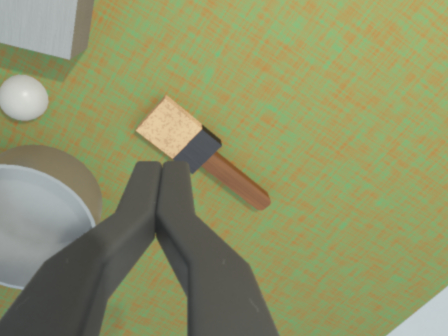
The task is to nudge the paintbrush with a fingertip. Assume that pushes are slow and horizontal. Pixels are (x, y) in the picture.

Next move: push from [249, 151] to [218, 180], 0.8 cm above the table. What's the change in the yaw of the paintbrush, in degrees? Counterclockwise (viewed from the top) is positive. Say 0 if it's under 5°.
-22
